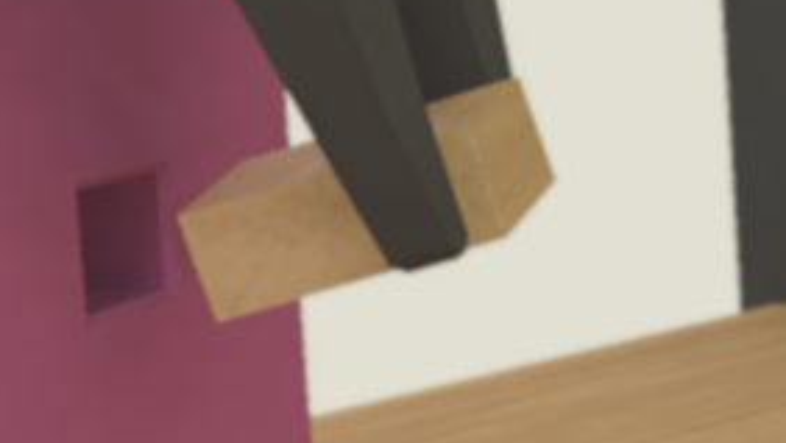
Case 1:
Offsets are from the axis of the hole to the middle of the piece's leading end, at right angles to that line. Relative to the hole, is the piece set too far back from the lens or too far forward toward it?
Too far back from the lens, 1.8 mm.
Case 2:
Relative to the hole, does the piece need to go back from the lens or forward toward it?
Forward toward the lens, 1.8 mm.
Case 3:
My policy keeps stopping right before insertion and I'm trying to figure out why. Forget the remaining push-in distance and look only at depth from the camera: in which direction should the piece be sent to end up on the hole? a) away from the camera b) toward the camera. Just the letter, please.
b
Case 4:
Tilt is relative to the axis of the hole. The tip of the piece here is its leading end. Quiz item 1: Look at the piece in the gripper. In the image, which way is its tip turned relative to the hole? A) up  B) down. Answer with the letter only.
B
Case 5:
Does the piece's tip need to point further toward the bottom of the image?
No
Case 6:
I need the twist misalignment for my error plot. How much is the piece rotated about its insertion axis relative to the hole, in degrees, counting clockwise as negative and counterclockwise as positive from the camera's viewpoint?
10°
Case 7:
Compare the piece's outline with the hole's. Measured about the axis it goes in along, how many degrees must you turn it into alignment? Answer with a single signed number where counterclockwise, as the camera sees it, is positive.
-10 degrees
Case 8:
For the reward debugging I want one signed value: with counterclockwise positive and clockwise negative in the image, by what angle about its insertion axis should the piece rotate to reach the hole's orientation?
-10°
